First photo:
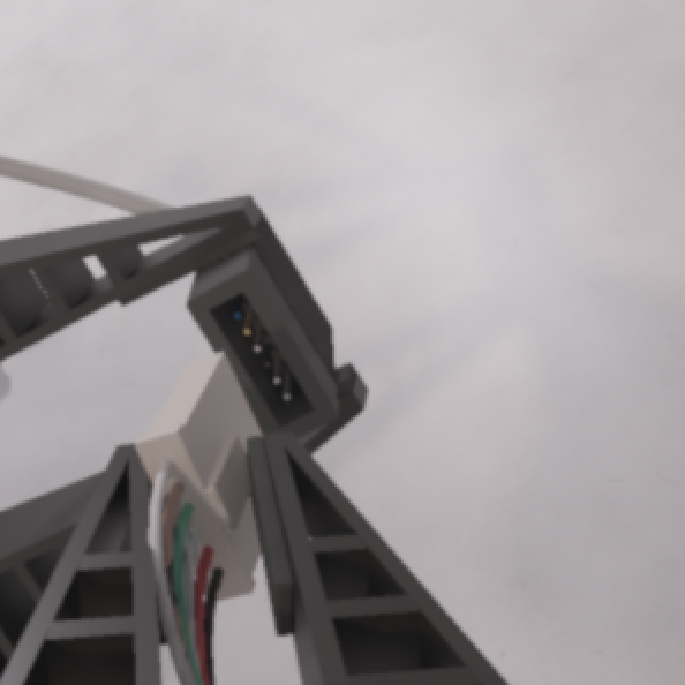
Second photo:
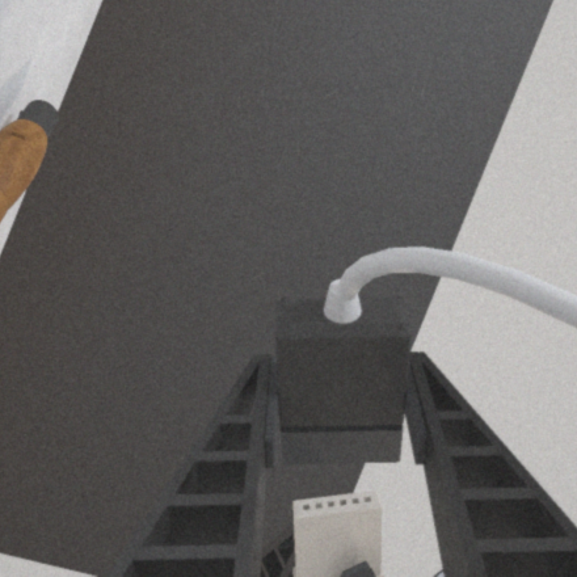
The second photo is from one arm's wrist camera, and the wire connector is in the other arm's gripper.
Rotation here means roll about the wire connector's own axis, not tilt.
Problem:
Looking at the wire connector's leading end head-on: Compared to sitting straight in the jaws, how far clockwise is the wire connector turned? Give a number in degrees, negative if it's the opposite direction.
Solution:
22
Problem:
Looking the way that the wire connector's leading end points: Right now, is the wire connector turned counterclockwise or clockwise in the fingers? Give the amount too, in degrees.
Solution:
counterclockwise, 22°
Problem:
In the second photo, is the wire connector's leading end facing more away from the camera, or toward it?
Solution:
toward
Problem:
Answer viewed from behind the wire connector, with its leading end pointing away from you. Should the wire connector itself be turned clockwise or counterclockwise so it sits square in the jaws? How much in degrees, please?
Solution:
clockwise, 22°
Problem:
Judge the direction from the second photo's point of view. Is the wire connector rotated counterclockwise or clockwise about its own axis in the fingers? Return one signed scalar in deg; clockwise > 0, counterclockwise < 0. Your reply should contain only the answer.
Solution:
22
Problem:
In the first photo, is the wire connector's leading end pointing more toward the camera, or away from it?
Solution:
away
